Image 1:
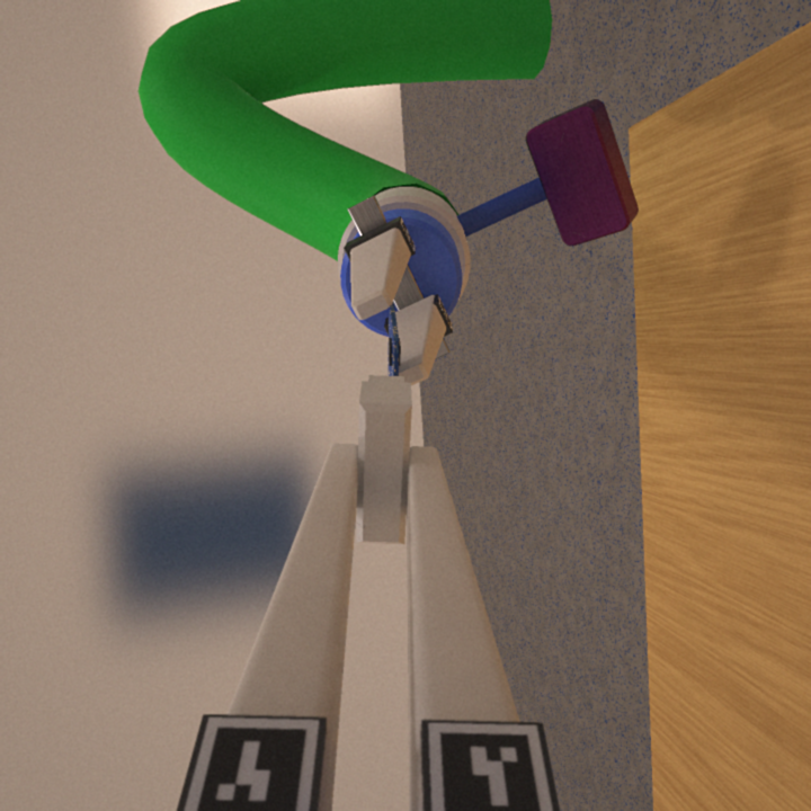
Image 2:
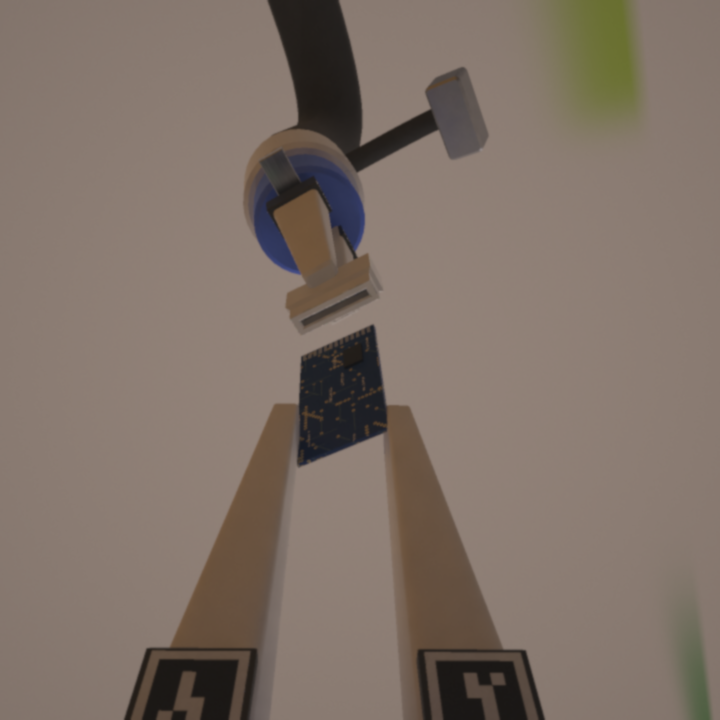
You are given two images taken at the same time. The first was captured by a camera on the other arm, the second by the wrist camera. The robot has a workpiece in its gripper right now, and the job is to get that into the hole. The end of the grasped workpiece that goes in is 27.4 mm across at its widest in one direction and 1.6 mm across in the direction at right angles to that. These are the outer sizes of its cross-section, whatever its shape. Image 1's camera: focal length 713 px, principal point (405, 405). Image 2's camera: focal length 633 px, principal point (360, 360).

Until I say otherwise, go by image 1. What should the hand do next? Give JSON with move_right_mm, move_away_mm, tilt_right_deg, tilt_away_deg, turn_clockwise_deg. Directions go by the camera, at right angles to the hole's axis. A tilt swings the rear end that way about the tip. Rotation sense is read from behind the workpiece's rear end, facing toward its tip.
{"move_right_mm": -2.9, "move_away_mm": 2.2, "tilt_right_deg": 2, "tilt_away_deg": -1, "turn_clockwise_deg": -1}

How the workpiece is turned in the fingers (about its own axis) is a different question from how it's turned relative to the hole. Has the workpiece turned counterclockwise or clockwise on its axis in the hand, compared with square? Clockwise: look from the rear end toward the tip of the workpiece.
counterclockwise

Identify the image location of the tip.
(395, 384)

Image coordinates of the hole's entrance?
(384, 436)

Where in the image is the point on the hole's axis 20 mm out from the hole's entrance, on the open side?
(385, 407)

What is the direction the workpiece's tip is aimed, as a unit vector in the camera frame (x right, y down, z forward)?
[0.05, 0.38, -0.92]

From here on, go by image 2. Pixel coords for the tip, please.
(337, 341)

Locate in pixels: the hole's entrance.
(334, 308)

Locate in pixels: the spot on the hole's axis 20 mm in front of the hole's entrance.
(335, 333)

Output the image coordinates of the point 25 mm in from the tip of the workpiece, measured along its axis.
(339, 384)

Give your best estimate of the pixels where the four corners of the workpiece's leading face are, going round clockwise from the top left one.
(301, 356), (373, 323), (375, 327), (303, 359)

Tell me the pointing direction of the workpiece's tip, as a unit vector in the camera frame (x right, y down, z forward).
[-0.05, -0.54, 0.84]

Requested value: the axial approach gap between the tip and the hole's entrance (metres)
0.0329 m

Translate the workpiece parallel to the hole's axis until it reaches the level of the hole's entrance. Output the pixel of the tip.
(336, 300)

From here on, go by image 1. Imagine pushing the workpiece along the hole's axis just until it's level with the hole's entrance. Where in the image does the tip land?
(395, 429)

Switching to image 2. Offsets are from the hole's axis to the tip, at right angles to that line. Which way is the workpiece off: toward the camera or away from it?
Toward the camera, 3.6 mm.
